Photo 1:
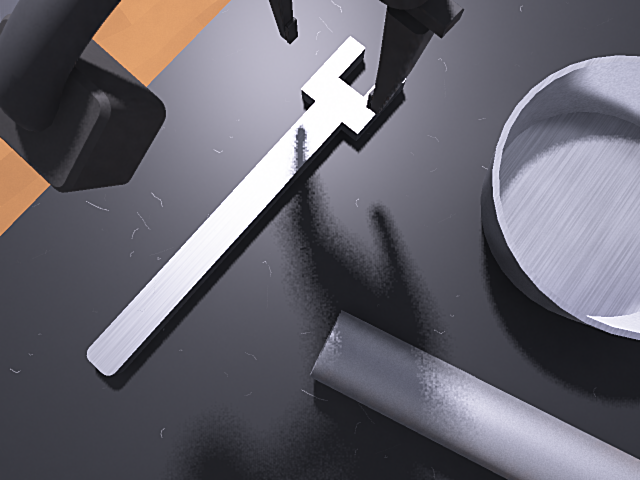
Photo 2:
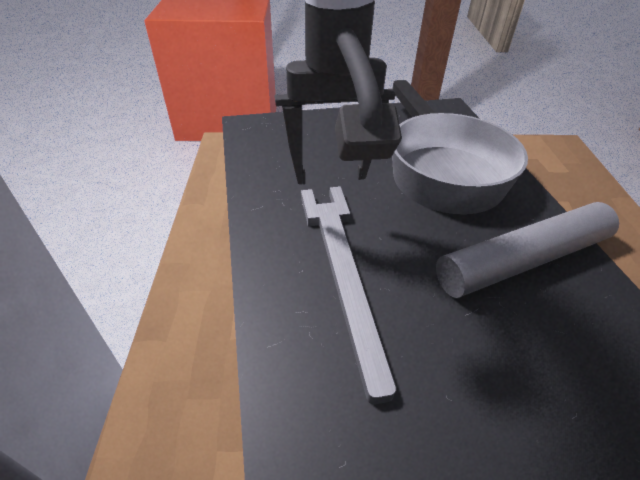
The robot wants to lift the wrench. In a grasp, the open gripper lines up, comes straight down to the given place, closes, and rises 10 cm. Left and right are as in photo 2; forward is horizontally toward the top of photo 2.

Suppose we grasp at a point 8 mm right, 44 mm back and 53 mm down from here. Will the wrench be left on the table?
No
